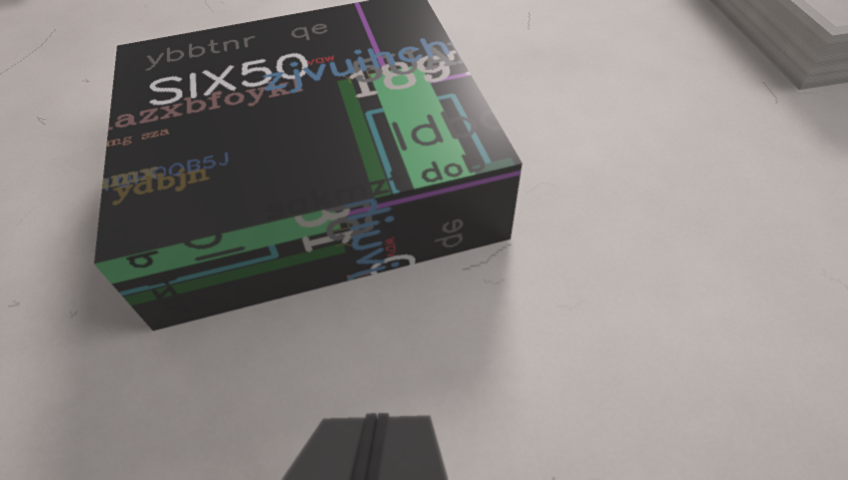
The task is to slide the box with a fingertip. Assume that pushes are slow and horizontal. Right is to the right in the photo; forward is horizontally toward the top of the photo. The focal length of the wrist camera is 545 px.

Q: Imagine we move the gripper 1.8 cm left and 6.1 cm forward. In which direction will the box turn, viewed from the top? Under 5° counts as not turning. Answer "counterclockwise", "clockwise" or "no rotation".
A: no rotation
